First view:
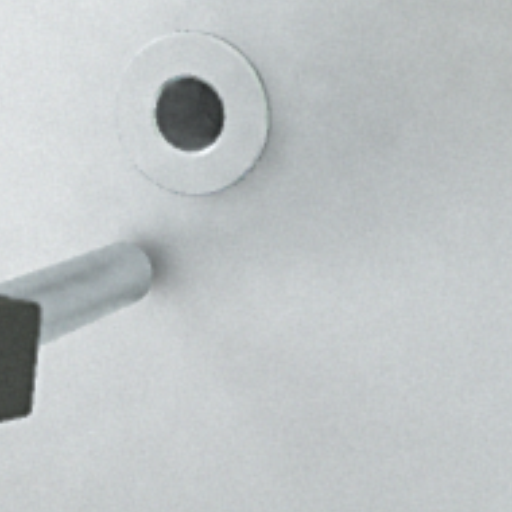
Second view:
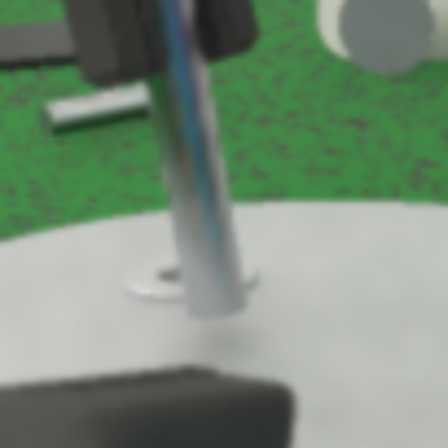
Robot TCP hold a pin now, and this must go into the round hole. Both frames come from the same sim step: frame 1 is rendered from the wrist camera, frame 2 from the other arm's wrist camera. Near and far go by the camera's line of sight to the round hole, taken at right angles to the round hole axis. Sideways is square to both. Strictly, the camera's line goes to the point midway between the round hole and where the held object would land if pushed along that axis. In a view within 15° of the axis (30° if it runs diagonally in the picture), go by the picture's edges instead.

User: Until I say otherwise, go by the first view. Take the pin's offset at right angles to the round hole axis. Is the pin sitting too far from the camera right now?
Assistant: Yes
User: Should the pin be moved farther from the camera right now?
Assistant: No
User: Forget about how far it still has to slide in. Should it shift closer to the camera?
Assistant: Yes
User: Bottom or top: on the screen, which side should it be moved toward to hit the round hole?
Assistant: top
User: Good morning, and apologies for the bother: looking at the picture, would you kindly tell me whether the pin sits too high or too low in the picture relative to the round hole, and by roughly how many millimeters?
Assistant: Too low, by 13.6 mm
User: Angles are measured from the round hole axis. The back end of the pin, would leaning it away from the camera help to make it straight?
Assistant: No
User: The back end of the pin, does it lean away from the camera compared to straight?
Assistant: Yes
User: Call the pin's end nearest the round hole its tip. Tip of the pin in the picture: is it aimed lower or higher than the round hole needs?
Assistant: lower
